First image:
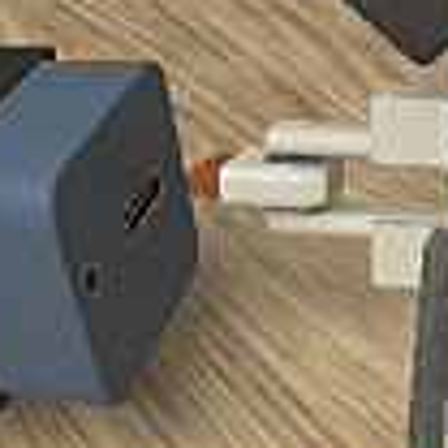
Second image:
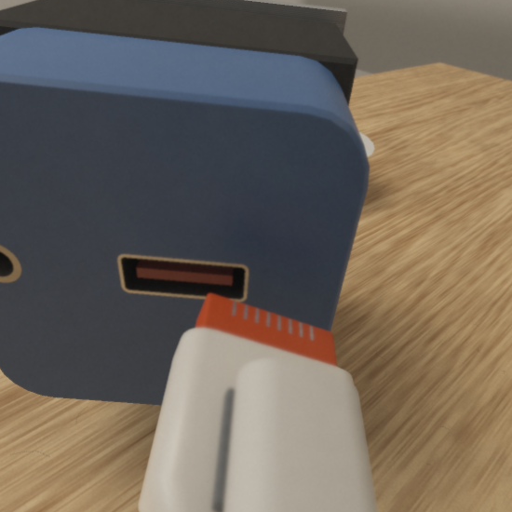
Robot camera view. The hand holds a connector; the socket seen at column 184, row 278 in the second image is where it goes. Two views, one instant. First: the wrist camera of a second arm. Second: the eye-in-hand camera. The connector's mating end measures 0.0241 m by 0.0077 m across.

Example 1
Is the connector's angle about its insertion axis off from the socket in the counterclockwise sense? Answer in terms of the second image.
No.

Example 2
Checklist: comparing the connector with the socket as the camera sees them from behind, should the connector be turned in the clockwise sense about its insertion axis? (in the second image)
No

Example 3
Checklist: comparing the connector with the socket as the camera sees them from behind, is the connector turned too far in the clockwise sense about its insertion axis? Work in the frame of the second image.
Yes

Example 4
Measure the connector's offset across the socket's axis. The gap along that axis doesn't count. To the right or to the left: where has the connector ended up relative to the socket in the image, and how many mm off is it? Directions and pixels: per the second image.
To the right, 17 mm

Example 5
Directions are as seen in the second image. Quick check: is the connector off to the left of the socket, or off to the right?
It's off to the right.
